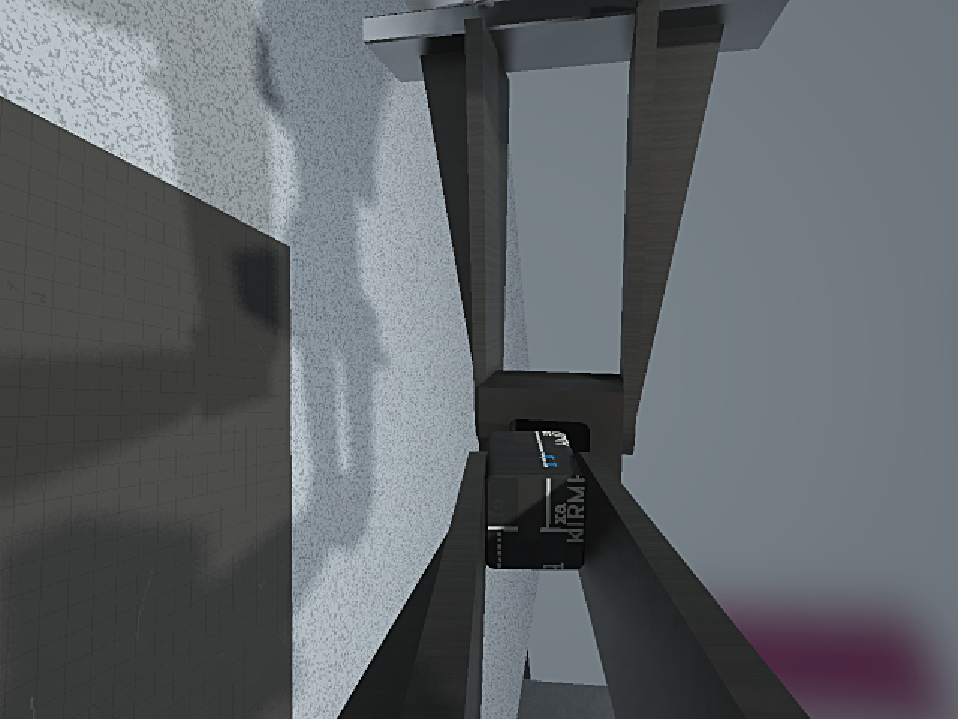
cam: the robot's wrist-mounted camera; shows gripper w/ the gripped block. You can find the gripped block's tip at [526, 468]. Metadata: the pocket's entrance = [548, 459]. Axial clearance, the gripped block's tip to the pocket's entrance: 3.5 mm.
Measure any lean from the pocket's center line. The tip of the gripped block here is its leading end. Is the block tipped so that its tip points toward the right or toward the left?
Its tip points toward the left.
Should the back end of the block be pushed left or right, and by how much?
Left, 10.3°
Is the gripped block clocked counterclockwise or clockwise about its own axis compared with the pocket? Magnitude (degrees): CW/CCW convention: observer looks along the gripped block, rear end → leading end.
0.0 degrees
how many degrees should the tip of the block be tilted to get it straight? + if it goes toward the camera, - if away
+4.2°
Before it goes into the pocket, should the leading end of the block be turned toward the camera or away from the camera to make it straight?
toward
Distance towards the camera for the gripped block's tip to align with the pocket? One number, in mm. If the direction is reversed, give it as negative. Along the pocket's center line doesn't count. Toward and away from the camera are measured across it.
2
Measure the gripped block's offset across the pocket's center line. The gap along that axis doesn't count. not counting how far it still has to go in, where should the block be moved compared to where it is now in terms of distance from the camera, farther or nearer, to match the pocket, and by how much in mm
nearer, 2 mm
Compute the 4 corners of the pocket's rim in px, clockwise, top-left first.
[509, 418], [590, 423], [588, 500], [508, 493]
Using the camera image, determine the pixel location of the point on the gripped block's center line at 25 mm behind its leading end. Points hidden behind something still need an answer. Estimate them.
[534, 518]
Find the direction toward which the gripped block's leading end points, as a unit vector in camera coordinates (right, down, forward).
[0.03, -0.14, 0.99]
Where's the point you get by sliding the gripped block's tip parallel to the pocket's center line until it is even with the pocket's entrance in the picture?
[528, 462]
